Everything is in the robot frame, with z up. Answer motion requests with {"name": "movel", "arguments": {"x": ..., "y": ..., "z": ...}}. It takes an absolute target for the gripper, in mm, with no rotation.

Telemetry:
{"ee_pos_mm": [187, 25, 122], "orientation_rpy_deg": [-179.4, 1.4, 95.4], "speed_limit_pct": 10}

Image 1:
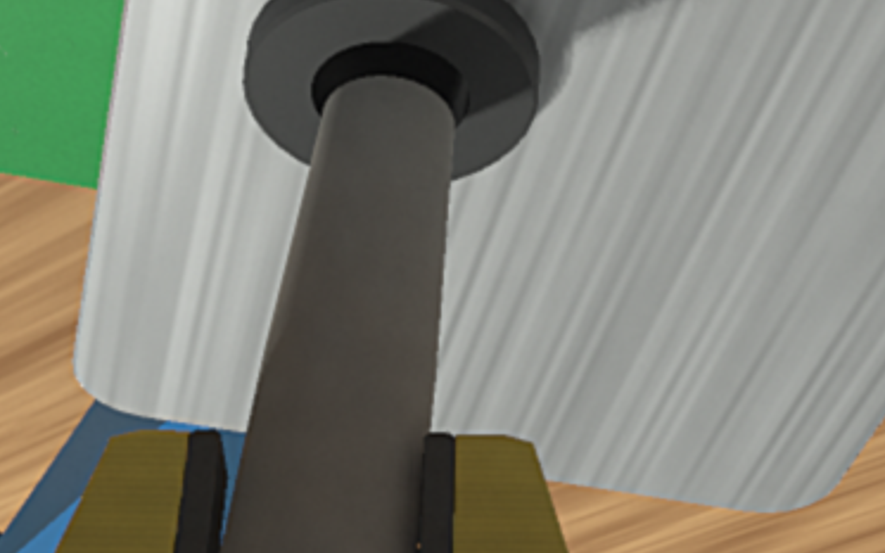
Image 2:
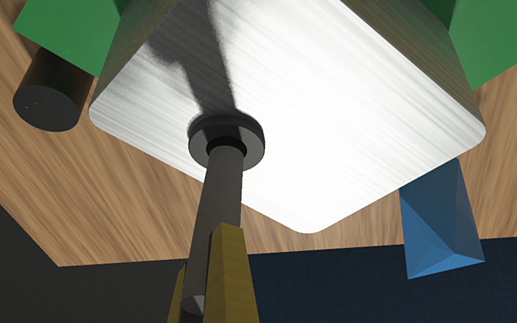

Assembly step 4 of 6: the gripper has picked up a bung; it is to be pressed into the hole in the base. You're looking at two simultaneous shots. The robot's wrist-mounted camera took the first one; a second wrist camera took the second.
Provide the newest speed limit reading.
10%
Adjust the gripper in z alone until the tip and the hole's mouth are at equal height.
{"name": "movel", "arguments": {"x": 187, "y": 25, "z": 120}}
